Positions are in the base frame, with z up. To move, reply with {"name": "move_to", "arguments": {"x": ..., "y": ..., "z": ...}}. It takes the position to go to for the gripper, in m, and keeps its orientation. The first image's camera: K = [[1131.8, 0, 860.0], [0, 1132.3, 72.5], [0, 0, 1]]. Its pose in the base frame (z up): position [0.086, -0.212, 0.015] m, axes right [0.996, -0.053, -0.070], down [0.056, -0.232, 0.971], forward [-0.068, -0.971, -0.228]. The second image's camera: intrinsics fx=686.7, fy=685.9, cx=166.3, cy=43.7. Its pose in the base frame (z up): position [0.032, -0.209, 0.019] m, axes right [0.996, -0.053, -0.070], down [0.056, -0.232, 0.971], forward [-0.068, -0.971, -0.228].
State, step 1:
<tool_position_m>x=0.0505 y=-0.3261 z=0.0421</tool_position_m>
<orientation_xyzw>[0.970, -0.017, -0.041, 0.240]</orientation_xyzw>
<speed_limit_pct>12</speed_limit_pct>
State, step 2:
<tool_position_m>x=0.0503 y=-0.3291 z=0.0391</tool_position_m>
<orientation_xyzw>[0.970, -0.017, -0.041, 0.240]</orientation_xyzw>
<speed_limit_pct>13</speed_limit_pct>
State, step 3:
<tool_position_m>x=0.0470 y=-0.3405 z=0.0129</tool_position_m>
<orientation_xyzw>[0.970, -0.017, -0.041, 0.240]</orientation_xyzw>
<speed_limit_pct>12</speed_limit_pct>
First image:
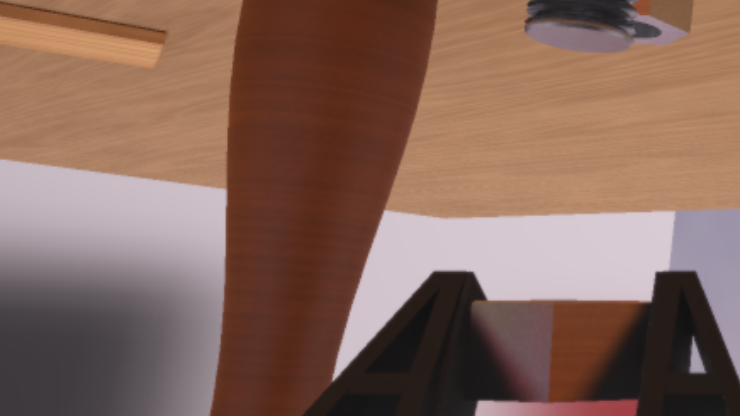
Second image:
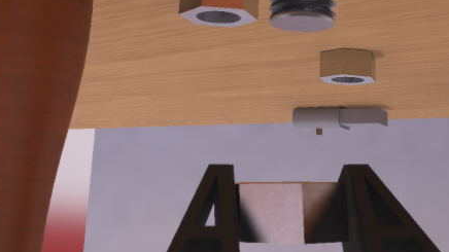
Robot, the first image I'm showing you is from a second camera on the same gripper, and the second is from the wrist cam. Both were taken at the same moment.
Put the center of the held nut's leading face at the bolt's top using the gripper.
{"name": "move_to", "arguments": {"x": 0.0477, "y": -0.3289, "z": -0.0145}}

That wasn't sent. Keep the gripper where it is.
{"name": "move_to", "arguments": {"x": 0.0470, "y": -0.3405, "z": 0.0129}}
